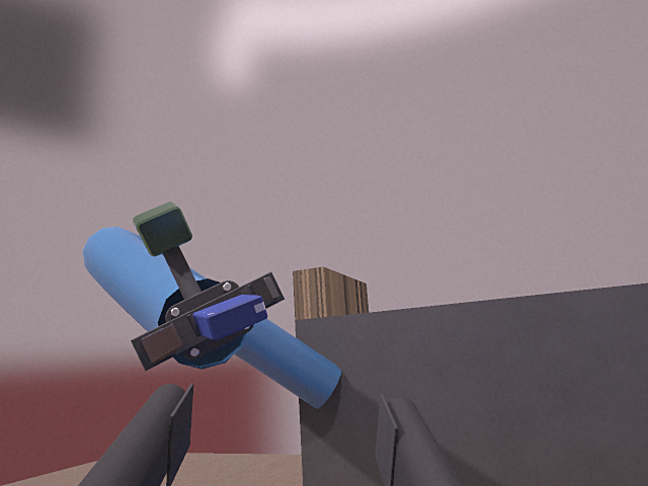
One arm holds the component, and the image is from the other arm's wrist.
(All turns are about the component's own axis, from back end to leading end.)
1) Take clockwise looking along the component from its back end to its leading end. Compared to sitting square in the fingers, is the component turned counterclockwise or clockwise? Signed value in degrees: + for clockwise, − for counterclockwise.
-7

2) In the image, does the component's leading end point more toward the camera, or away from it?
toward

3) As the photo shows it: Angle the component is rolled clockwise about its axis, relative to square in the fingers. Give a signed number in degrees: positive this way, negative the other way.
7
